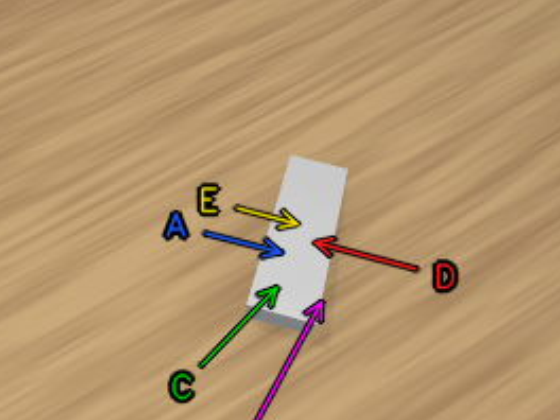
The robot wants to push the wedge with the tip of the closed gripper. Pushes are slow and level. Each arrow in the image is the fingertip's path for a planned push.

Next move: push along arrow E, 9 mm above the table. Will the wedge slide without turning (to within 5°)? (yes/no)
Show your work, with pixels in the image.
The push goes from (236, 208) to (297, 223).
In the image, it goes mostly right.
The center of mass is at (295, 257).
The push's line passes above the center of mass.
Pushing right, above the center of mass, turns it clockwise.
Answer: no
